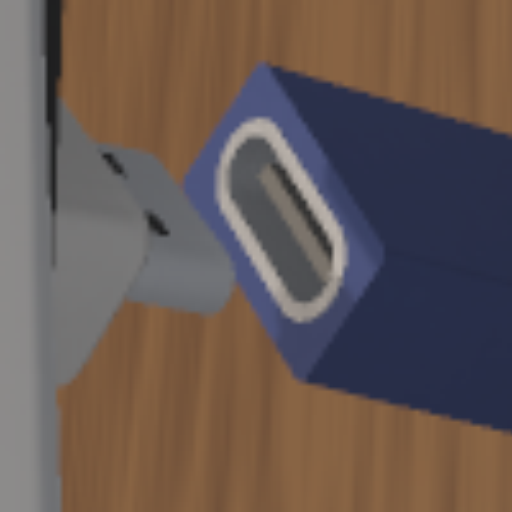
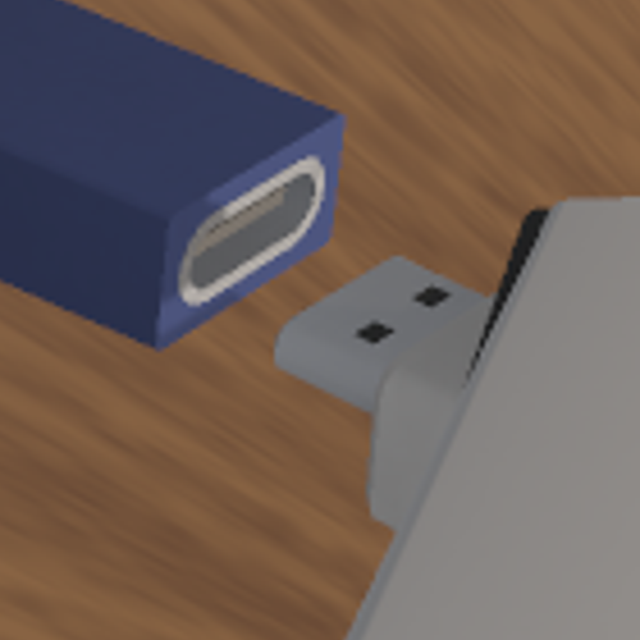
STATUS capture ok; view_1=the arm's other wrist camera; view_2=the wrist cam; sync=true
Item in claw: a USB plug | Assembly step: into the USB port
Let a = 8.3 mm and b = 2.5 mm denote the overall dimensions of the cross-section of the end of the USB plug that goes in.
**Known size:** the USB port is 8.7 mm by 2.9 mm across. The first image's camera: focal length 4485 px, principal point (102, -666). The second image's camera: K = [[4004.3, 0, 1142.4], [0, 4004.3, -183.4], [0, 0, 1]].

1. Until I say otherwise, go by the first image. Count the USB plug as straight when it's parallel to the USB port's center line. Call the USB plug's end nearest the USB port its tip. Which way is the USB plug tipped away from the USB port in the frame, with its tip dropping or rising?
rising
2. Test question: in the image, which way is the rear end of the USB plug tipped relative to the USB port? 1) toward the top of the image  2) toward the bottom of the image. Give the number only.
2
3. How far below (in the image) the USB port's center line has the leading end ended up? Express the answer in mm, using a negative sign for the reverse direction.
1.5
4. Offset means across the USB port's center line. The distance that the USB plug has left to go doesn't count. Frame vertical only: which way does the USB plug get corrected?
Toward the top
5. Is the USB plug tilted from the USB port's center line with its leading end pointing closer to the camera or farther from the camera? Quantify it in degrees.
3° farther
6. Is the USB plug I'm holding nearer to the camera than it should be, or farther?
It's nearer than it should be.
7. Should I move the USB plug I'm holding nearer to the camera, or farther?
I should move it farther.
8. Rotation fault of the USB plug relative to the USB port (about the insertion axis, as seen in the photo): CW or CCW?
CCW
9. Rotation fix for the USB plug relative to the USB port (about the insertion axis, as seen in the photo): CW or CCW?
CW
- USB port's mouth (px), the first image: (280, 218)
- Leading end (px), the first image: (181, 233)
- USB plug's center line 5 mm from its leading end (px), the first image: (79, 213)
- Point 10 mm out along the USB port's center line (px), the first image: (76, 163)
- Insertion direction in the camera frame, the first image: [0.79, 0.31, 0.53]
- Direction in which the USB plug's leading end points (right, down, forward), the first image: [0.76, 0.27, 0.59]
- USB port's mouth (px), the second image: (253, 229)
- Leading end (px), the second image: (336, 309)
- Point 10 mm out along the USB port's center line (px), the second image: (452, 314)
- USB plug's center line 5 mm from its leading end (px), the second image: (433, 356)
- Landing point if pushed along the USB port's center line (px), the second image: (210, 255)
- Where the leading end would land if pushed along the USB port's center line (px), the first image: (309, 267)
